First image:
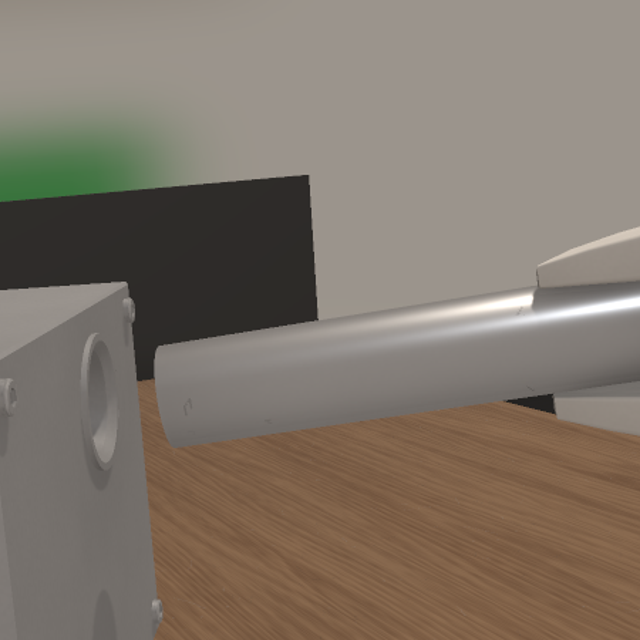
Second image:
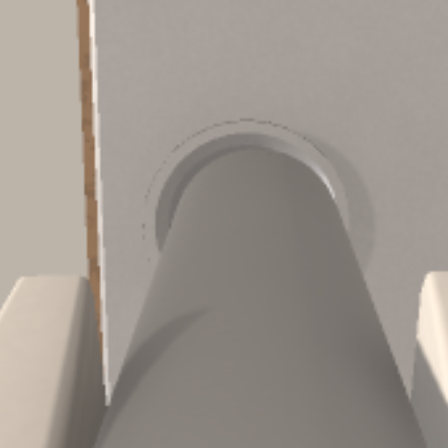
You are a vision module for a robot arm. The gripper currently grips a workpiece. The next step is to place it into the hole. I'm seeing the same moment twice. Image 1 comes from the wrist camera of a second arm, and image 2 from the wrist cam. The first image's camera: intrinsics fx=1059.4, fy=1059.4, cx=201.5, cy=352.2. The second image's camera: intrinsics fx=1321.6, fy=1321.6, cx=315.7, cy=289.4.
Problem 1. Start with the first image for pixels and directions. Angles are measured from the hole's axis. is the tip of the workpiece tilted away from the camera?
yes

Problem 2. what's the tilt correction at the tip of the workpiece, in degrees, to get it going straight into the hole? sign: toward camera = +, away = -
+2°

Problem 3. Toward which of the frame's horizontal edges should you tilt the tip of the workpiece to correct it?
Toward the top edge

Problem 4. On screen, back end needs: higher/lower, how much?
Lower, 5°

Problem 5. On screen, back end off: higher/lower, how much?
Higher, 5°

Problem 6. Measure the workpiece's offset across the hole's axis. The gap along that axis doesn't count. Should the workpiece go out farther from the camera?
No

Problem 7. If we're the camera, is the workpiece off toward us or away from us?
away from us

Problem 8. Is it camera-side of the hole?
No.
